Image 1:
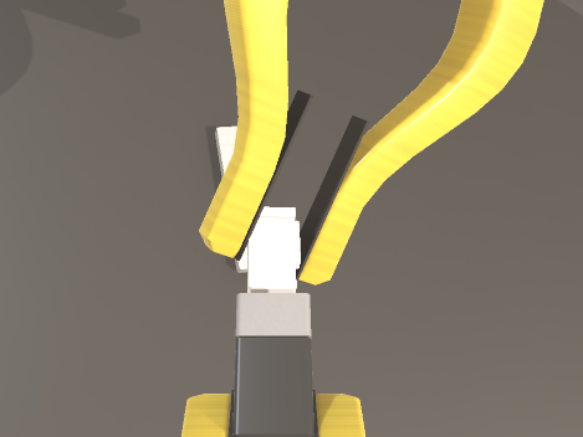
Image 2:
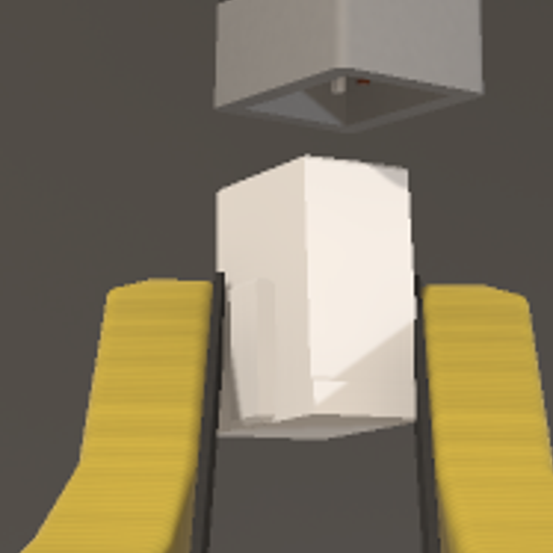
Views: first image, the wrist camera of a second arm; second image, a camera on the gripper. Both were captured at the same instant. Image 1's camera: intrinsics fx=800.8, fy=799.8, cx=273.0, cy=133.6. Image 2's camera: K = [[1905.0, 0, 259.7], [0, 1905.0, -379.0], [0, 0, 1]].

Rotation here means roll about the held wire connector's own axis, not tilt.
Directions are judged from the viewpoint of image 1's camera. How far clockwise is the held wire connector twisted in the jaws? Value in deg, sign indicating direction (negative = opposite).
-32
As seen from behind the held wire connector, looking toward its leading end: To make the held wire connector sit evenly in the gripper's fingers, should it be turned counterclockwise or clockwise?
Counterclockwise
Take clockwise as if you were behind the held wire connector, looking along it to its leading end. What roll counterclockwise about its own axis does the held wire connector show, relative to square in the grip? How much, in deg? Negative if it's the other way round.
-32
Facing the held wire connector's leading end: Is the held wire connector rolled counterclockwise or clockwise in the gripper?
Counterclockwise
